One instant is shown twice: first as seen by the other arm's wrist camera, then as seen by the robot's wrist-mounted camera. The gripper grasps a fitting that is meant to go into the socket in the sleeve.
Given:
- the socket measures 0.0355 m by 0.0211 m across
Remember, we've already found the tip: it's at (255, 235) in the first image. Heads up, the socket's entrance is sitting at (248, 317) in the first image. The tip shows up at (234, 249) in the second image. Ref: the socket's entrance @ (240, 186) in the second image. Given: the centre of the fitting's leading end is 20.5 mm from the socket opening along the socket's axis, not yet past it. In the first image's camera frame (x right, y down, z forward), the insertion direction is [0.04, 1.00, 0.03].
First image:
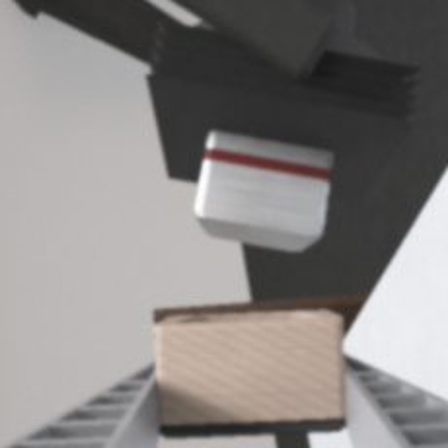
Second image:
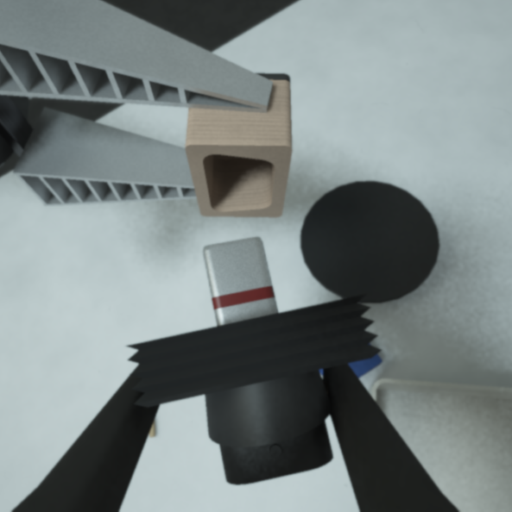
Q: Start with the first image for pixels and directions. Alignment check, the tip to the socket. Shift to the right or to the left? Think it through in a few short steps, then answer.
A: Tip at (255, 235), socket at (248, 317)
Gap along the axis ≈ 20.5 mm
Pushed straight in, it lands at (258, 317)
Its miss has a component of 10.5 px to the right
Scale that way ≈ 3.94 px/mm
Offset = 10.5 / 3.94 = 2.7 mm
Final answer: left
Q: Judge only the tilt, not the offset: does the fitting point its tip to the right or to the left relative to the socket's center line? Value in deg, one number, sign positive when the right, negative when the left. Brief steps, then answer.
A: Tip at (255, 235)
30 mm back along its center line: (273, 127)
If it were straight, that would be at (250, 116)
The difference has a component of 23.7 px to the right
At about 3.9 px/mm, that's 23.7 / 3.9 = 6.1 mm
Its back end leans asin(6.1 / 30) = 12° that way, so its tip points to the left
Final answer: -12
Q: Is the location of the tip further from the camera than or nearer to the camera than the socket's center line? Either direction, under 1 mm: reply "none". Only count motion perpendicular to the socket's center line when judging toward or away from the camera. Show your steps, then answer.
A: The first image: tip at (255, 235), socket at (248, 317)
The second image: tip at (234, 249), socket at (240, 186)
Let g be the gap along the axis, d the offset away from the first image's camera, and s the offset to the right in the first image
s ≈ 2.7 mm
In the first image it looks 20.3 mm out along the axis: 1.0 g + 0.08 d = 20.3
In the second image it looks -1.3 mm across the axis (right is positive): 1.0 d + 0.02 s = -1.3
Solving: g = 20.4 mm, d = -1.4 mm
Final answer: nearer
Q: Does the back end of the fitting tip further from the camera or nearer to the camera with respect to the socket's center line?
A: further
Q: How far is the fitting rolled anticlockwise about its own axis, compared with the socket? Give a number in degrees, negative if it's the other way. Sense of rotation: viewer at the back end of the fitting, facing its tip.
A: 2
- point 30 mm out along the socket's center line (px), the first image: (243, 199)
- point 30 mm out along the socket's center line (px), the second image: (237, 275)
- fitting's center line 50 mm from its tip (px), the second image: (269, 416)
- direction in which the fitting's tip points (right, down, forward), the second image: [-0.21, -0.96, 0.17]
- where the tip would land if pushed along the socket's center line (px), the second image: (236, 190)
